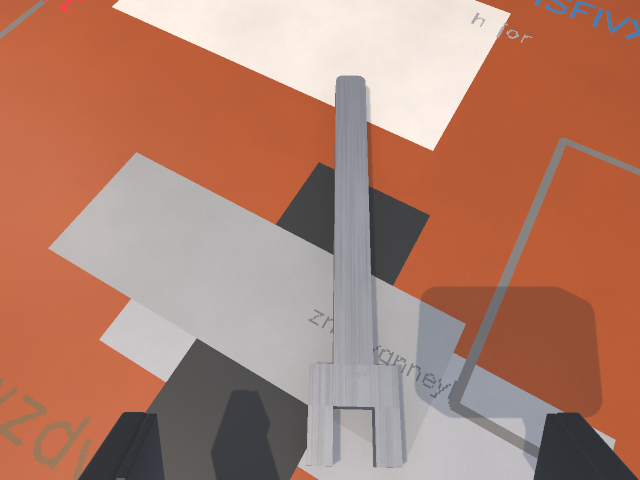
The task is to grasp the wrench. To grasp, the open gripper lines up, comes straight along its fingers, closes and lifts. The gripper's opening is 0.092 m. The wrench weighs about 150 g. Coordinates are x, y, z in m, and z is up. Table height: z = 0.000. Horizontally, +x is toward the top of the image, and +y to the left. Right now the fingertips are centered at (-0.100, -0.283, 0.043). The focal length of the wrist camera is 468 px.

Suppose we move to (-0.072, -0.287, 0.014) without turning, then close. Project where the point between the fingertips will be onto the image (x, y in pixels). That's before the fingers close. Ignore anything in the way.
(354, 359)

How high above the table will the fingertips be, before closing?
0.014 m

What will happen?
It's held firmly, and lifts cleanly.

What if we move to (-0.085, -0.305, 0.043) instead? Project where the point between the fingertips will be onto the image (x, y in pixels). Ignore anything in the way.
(435, 387)

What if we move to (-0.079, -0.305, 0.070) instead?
(463, 339)
